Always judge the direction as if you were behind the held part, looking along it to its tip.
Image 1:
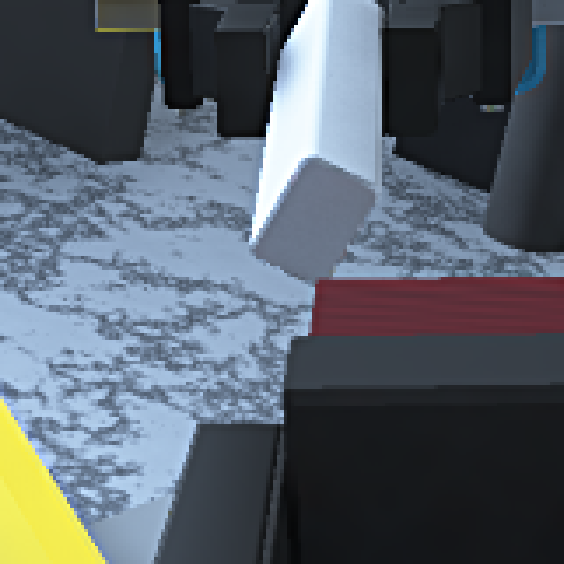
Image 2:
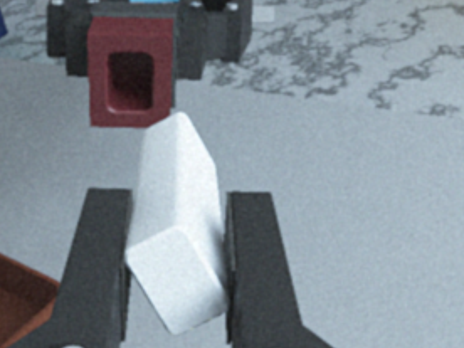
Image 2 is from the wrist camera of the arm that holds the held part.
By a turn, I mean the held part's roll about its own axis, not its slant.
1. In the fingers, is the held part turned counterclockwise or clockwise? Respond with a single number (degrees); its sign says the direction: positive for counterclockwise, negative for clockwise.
30

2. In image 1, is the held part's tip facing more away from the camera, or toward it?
Toward
